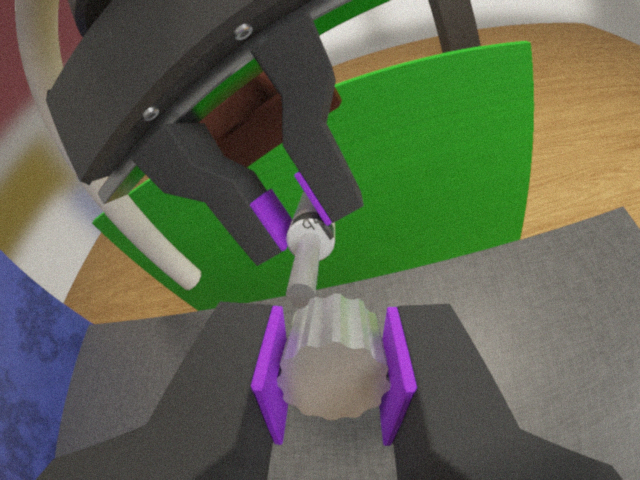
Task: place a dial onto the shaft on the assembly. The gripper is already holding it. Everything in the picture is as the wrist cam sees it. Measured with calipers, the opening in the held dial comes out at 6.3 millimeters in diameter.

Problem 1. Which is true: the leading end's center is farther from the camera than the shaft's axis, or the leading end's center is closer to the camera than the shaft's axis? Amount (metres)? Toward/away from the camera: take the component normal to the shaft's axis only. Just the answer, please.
farther, 0.0026 m

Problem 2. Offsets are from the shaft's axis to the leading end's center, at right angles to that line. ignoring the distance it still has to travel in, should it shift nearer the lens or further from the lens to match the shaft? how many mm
nearer the lens, 2.6 mm

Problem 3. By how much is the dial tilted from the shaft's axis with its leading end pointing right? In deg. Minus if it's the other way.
2

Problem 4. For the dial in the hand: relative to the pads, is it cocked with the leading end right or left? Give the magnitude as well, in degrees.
right, 1°

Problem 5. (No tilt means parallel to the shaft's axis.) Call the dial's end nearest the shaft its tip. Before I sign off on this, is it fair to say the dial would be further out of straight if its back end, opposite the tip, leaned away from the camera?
No
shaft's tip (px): (300, 295)
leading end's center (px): (334, 333)
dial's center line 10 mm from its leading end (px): (333, 367)
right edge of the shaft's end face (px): (314, 296)
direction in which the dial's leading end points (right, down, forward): [0.03, -0.27, 0.96]
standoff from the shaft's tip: 0.0076 m
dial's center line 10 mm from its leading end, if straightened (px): (334, 375)
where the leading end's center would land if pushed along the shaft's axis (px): (335, 308)
